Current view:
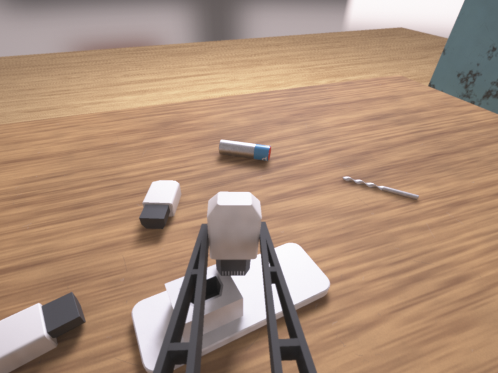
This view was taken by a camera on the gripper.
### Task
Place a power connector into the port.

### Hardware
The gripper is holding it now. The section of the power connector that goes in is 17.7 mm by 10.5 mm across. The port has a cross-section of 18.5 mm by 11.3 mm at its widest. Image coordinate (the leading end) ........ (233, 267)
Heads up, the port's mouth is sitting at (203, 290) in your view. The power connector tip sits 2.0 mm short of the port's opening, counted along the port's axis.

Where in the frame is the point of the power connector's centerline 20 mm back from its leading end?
(233, 242)
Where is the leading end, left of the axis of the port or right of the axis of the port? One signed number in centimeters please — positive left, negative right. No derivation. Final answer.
-1.6
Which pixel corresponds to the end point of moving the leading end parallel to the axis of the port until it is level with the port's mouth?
(233, 269)
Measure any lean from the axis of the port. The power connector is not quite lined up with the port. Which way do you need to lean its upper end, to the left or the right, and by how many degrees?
To the left, 2°
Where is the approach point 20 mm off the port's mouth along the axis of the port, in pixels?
(198, 266)
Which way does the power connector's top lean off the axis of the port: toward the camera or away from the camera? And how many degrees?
1° toward
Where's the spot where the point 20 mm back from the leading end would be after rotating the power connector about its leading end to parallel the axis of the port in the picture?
(232, 242)
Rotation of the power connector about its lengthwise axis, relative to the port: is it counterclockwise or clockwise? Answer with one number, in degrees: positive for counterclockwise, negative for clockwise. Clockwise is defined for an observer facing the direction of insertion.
-25
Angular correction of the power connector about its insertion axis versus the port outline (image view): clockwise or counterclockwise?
counterclockwise
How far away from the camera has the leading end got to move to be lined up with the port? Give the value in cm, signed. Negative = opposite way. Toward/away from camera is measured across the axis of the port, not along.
-1.1
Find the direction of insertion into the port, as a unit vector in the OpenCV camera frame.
[0.00, 0.73, 0.68]
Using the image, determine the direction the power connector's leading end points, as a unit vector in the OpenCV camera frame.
[-0.04, 0.72, 0.70]
